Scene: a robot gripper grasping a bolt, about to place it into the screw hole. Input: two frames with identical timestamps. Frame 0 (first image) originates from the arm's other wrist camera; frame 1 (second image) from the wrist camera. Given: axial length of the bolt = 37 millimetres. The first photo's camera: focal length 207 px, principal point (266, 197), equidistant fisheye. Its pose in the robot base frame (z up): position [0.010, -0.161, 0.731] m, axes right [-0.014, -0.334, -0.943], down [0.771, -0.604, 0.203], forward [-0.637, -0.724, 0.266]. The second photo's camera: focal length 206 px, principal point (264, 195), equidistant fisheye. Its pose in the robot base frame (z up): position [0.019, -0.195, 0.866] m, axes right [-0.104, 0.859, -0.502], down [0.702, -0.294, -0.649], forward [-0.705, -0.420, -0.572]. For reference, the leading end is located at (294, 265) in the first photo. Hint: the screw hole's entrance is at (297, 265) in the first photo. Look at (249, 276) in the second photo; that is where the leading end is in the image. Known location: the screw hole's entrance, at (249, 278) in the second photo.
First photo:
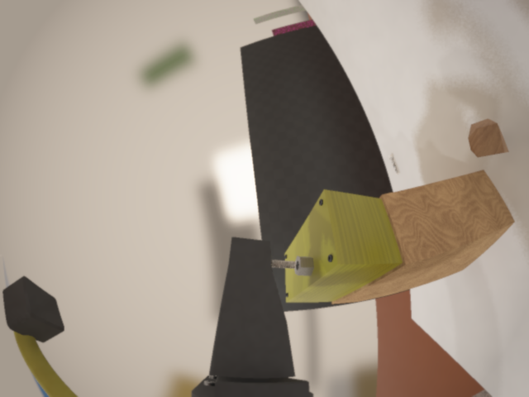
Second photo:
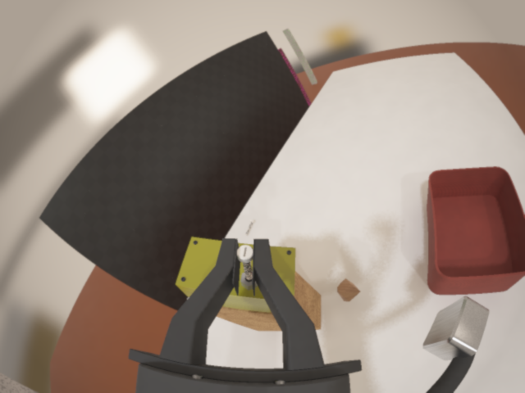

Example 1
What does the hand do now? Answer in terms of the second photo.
It's lined up and straight, so push it straight in.
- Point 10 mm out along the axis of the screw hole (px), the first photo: (281, 264)
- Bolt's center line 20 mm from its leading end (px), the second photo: (247, 264)
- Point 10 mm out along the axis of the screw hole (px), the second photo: (248, 272)
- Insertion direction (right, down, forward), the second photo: [0.00, 0.71, 0.71]
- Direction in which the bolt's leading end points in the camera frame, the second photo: [0.00, 0.71, 0.70]
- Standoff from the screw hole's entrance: 2 mm
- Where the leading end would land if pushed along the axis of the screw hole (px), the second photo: (249, 278)
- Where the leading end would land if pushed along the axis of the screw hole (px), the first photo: (297, 265)
